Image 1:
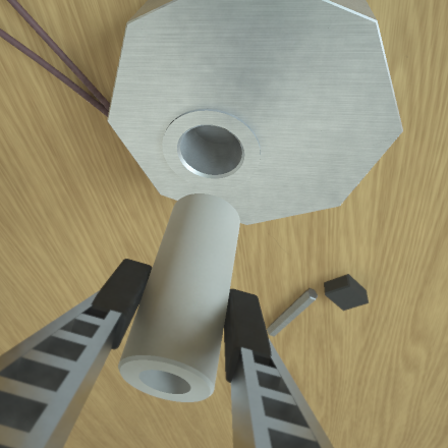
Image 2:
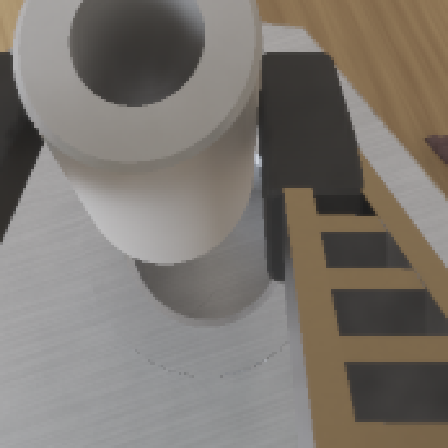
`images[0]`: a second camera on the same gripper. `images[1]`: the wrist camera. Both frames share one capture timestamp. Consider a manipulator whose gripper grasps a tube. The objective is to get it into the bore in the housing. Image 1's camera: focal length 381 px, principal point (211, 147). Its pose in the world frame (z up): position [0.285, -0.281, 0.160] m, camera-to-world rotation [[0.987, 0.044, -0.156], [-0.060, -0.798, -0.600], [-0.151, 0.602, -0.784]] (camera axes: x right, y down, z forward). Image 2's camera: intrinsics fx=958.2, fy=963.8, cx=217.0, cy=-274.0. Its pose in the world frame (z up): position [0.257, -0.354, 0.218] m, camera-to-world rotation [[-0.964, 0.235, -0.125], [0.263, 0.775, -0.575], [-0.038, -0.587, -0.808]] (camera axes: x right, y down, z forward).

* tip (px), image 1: (205, 218)
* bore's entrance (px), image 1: (210, 153)
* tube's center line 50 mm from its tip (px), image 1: (171, 356)
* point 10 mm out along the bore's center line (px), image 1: (206, 167)
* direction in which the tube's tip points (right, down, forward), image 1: [0.18, -0.61, 0.77]
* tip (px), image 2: (167, 166)
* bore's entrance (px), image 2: (207, 226)
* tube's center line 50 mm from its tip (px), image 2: (142, 56)
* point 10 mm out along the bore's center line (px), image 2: (204, 216)
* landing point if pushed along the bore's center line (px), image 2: (183, 208)
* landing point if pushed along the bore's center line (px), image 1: (218, 160)
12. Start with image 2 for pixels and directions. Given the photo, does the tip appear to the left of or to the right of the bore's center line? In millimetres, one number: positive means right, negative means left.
-4.3
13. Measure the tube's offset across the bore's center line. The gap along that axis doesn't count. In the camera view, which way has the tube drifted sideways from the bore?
To the left
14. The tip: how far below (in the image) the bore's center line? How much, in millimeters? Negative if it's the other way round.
-2.9
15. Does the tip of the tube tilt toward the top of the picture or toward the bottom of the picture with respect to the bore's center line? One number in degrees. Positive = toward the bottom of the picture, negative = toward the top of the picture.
+1
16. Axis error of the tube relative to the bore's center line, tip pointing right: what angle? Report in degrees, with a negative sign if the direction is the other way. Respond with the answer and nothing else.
-1
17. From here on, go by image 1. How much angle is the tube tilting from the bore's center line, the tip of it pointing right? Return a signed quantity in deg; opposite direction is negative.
+1
